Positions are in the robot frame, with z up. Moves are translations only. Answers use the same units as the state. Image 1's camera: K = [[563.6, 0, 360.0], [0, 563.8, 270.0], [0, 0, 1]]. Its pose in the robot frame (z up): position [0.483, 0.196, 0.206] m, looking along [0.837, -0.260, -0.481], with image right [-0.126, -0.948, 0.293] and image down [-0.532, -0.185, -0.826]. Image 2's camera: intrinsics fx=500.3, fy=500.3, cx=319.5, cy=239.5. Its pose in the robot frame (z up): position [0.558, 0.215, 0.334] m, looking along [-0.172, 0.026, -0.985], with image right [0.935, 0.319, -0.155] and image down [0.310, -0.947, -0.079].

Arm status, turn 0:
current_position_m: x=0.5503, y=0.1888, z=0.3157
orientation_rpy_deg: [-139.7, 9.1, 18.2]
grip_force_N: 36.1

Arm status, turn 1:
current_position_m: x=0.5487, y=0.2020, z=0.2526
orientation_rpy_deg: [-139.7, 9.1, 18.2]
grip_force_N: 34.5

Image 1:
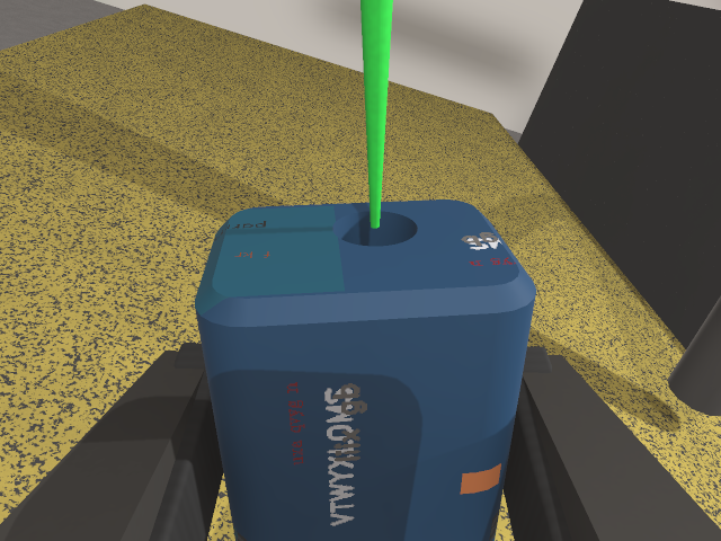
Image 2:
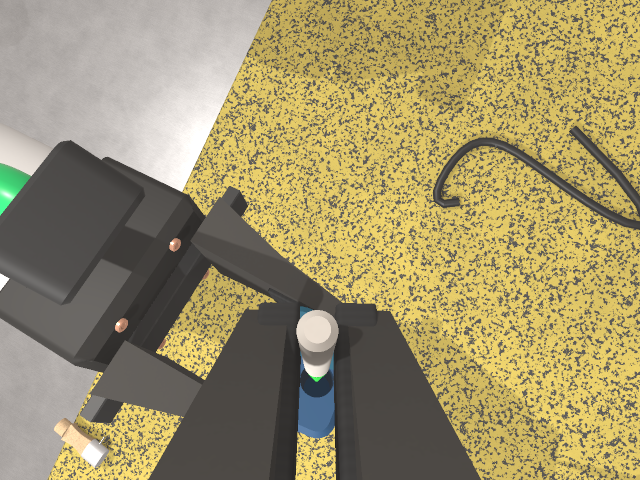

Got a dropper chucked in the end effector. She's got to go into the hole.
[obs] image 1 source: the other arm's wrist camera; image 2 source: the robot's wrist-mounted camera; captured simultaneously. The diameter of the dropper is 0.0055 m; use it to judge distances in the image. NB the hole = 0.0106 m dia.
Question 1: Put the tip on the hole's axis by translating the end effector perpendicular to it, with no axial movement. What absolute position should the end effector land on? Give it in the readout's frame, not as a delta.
x=0.5487, y=0.2020, z=0.2526
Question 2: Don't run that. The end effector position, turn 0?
x=0.5503, y=0.1888, z=0.3157
